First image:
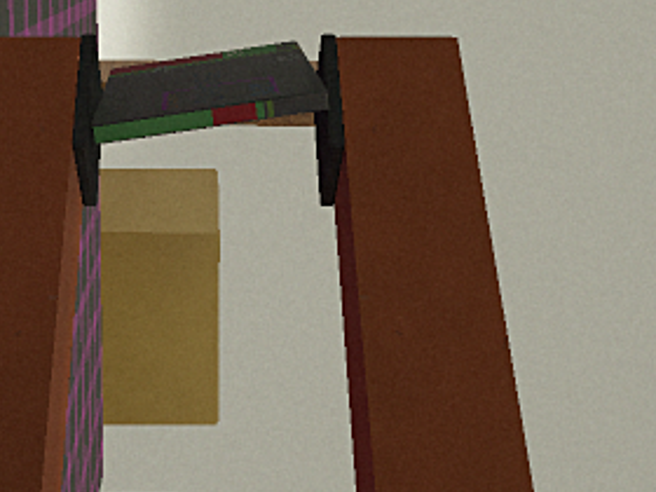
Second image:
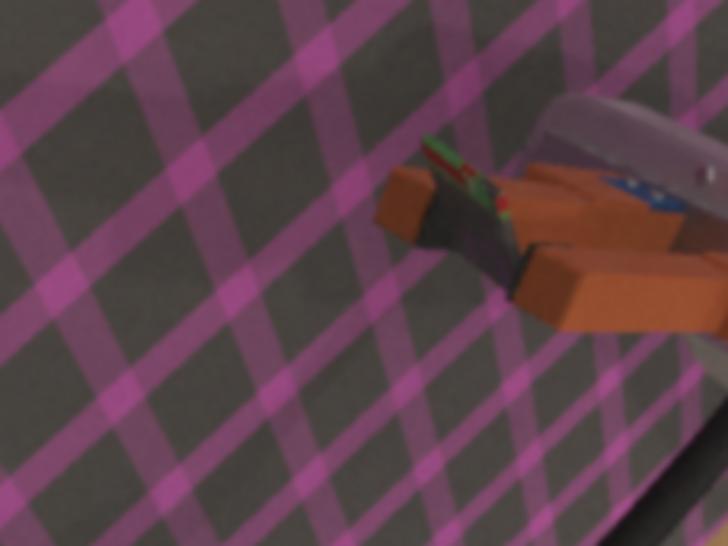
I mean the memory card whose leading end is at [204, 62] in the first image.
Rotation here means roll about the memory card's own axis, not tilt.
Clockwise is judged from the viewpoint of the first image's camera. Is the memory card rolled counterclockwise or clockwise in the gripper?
counterclockwise

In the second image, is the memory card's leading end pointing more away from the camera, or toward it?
toward

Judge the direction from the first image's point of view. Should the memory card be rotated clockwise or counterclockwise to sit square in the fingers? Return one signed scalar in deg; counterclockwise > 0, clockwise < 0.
-8.7

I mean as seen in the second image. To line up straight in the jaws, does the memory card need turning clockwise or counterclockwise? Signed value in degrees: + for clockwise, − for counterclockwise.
-8.7
